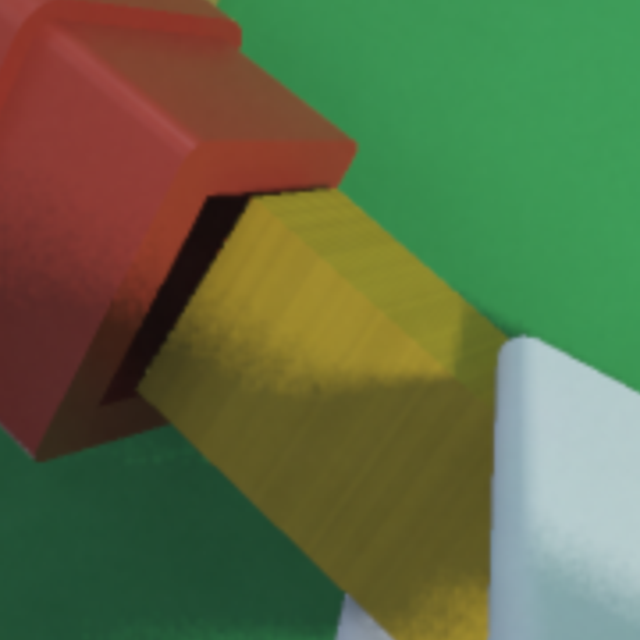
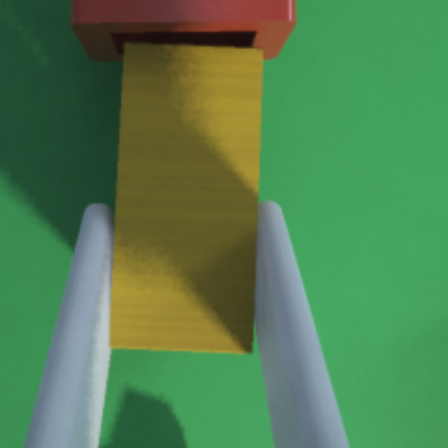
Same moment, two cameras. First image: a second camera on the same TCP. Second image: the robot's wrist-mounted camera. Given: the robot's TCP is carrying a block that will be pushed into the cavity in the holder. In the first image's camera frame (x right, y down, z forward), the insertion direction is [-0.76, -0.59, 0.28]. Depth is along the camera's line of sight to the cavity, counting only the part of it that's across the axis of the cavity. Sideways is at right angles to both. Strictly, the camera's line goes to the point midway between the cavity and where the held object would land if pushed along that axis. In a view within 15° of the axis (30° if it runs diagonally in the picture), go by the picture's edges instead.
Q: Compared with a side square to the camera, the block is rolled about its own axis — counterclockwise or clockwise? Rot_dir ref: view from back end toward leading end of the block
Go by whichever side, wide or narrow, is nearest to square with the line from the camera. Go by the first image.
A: Counterclockwise
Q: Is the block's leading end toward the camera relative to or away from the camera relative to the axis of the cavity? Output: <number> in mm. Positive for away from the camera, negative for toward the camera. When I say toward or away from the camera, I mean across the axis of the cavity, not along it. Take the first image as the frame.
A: 1.4
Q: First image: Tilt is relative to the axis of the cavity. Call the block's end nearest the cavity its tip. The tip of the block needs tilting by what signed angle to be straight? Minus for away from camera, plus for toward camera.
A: -3°
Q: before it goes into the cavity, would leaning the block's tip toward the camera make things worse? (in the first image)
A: yes
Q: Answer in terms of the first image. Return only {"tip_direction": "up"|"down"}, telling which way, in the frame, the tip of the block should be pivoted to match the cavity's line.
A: {"tip_direction": "down"}
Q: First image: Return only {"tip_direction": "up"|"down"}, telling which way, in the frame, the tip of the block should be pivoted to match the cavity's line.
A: {"tip_direction": "down"}
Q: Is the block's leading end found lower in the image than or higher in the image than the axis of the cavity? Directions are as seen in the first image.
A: Higher
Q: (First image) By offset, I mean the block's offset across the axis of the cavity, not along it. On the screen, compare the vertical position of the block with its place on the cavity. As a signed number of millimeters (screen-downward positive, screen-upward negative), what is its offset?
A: -2.6 mm
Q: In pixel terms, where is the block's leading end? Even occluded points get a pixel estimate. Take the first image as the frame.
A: (236, 284)
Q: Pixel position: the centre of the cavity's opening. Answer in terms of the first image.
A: (204, 295)
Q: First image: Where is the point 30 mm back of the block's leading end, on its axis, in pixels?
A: (475, 504)
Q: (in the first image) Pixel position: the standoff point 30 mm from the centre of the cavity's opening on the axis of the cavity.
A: (448, 507)
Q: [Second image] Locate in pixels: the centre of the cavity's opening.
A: (183, 43)
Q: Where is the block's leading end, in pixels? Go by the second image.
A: (193, 52)
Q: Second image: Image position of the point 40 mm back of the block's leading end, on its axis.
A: (182, 295)
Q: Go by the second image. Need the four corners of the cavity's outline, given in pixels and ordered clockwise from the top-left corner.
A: (109, 32), (257, 30), (248, 52), (118, 54)
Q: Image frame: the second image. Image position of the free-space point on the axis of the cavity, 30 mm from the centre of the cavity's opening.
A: (186, 228)
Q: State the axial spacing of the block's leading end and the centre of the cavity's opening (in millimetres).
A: 1.0 mm
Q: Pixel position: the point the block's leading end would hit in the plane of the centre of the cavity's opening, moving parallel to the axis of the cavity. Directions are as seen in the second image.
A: (193, 47)
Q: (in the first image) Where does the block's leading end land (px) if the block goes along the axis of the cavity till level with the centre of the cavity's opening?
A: (229, 278)
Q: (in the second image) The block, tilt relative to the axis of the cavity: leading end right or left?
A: Right
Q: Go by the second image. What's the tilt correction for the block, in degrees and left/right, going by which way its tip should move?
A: 3° left
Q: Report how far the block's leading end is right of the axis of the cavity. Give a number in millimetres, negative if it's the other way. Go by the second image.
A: 1.6
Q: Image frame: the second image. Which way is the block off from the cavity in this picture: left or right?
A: right
